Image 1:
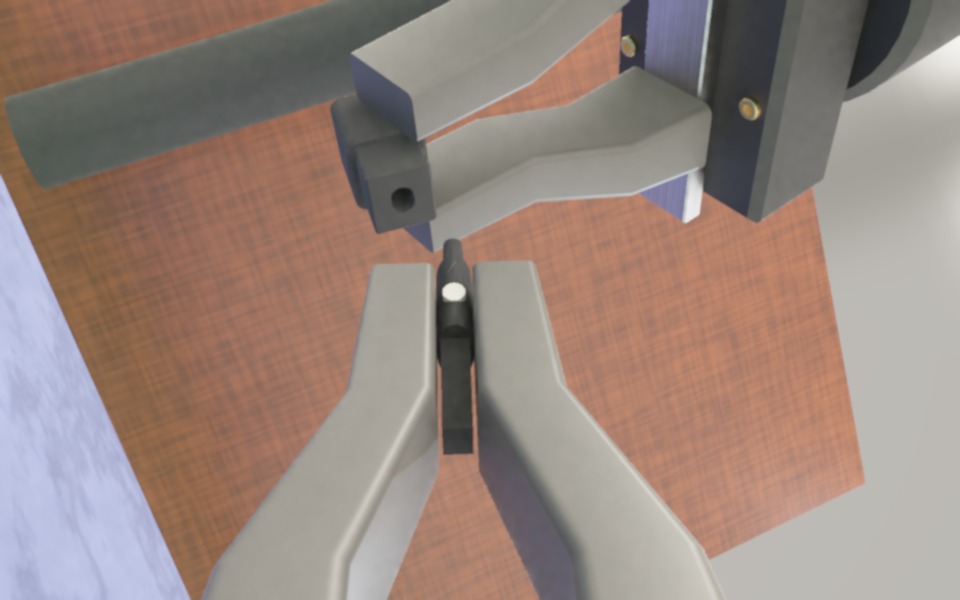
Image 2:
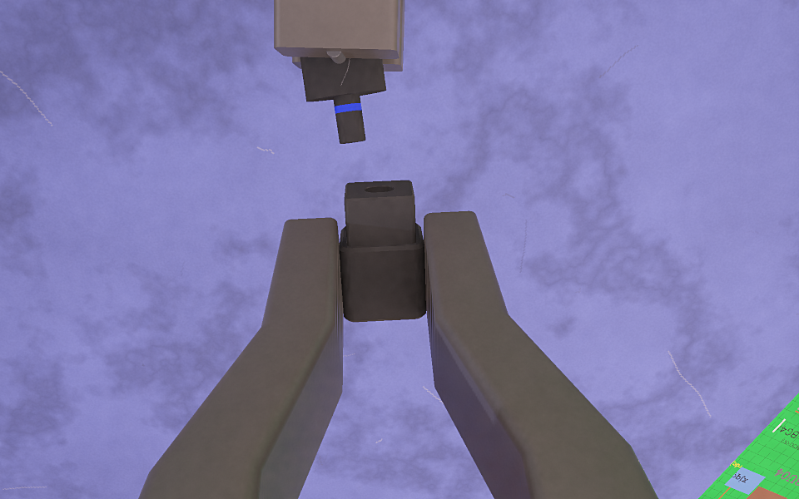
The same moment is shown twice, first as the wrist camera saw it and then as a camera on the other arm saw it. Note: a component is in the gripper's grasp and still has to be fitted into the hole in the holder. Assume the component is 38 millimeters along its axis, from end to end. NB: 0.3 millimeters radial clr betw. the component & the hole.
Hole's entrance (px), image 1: [402, 200]
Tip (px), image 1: [452, 247]
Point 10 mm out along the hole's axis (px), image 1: [417, 236]
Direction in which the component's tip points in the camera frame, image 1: [-0.04, -0.77, 0.64]
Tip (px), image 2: [352, 142]
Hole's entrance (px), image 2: [379, 188]
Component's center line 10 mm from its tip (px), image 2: [344, 84]
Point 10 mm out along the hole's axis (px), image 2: [376, 135]
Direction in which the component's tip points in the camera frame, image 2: [0.13, 0.99, 0.09]
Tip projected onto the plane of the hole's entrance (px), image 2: [356, 198]
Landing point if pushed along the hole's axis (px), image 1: [436, 211]
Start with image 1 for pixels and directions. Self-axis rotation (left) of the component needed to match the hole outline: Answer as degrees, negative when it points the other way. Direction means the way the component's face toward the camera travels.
3.4
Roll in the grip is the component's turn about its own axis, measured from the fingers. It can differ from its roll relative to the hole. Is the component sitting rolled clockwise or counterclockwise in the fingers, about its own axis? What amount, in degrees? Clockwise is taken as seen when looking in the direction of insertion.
0.0°
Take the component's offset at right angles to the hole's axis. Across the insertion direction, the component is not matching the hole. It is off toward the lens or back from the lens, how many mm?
Back from the lens, 5.2 mm.
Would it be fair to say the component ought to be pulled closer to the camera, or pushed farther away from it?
pulled
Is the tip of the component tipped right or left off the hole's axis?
Right
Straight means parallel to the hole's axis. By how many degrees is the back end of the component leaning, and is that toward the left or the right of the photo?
16.4°, toward the left.
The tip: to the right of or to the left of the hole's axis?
Right
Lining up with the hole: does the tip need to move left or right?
Left
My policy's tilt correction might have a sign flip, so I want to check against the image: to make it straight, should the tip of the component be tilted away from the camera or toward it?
The tip should be tilted away from the camera.
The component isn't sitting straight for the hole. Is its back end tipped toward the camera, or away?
Away
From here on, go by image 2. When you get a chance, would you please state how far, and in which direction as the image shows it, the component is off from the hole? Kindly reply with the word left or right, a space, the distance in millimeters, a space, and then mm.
left 4.2 mm
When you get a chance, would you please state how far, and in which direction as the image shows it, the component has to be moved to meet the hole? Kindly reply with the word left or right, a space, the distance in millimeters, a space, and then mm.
right 4.2 mm
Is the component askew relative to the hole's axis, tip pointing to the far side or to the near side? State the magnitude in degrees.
Near side, 15.8°
